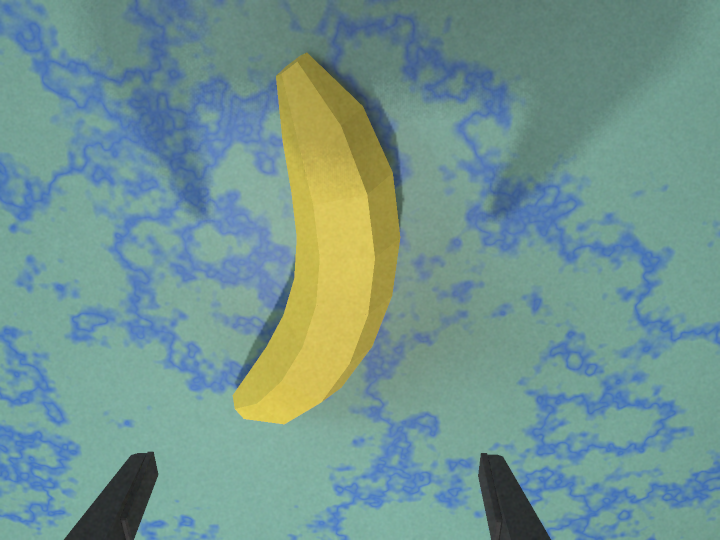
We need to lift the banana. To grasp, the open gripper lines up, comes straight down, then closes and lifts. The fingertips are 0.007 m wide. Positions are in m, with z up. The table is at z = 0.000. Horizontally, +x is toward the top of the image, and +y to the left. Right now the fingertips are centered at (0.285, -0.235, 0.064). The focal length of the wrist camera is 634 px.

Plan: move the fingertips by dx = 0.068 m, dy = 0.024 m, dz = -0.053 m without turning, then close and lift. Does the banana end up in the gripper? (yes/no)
no

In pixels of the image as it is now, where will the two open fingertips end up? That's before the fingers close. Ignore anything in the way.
(77, 84) and (369, 84)
